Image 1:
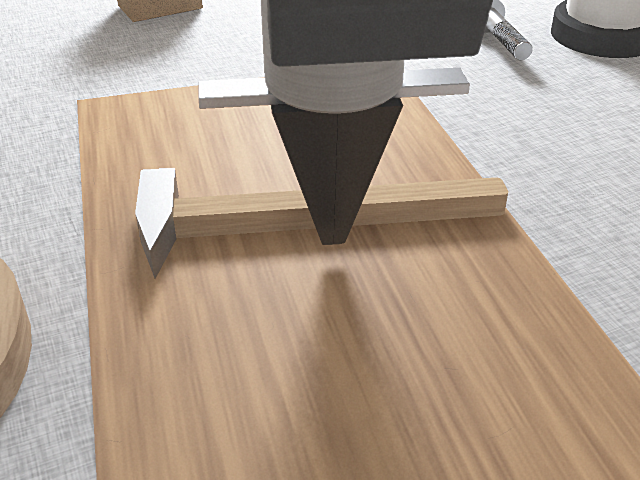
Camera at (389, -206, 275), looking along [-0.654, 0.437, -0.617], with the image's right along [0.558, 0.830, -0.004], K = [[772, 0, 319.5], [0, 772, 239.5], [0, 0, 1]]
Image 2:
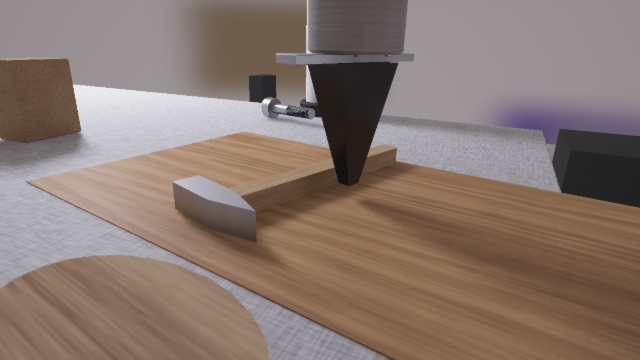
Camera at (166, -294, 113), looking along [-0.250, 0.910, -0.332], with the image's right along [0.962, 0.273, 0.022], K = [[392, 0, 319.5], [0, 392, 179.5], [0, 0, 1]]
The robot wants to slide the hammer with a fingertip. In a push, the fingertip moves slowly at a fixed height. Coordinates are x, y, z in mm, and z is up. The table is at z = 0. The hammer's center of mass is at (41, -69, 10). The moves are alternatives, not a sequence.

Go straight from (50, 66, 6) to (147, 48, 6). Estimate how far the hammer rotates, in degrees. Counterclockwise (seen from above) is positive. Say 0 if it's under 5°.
-19

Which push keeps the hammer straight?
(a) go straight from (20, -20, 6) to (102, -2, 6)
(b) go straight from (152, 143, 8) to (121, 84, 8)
(b)

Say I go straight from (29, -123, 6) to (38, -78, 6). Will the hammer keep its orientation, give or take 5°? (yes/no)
yes
